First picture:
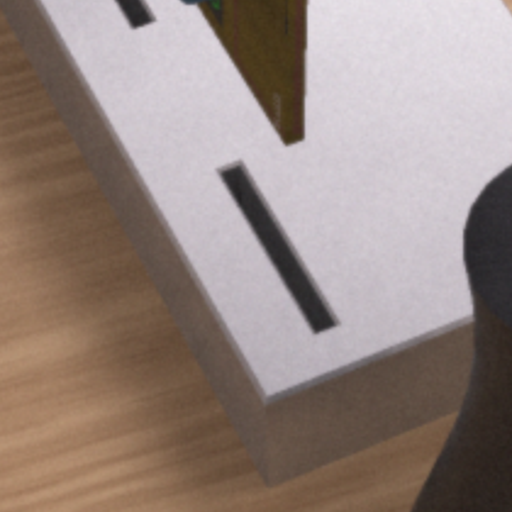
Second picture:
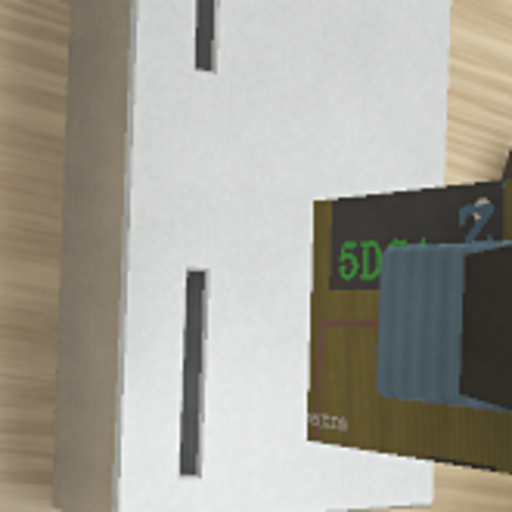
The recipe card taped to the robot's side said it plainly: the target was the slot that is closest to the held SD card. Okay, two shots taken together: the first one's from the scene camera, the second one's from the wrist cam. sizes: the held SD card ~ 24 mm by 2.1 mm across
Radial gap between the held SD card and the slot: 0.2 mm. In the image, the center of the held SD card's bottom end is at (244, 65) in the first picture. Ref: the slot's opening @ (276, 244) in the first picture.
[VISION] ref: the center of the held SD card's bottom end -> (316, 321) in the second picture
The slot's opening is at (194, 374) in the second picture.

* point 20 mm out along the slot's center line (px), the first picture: (273, 127)
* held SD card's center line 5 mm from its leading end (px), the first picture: (244, 32)
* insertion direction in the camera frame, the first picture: [0.03, 0.64, 0.77]
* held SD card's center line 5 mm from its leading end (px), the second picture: (350, 321)
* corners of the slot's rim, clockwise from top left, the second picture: (189, 270), (206, 271), (198, 476), (181, 477)
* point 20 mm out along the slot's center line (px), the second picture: (298, 386)
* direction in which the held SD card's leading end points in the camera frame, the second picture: [-0.54, -0.01, 0.84]
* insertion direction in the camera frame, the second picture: [-0.51, -0.02, 0.86]
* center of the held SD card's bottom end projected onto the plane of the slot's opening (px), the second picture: (196, 316)
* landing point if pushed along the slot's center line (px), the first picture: (250, 200)
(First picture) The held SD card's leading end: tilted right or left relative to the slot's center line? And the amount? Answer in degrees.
2 deg left
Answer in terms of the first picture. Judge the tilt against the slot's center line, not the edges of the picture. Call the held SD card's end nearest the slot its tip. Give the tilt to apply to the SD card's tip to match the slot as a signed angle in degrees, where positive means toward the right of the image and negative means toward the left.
+2°
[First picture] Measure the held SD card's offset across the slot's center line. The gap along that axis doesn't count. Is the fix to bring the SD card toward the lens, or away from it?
Toward the lens, 6 mm.
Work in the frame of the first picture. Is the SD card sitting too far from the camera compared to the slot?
Yes
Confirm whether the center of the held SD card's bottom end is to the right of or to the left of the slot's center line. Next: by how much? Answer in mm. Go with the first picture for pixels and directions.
3 mm left
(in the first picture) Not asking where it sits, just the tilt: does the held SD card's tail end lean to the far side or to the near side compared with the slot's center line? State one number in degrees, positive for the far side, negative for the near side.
1
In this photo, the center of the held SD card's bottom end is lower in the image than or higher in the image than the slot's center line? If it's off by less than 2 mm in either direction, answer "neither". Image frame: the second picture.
higher
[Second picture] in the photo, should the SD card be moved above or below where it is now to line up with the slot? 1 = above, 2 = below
2
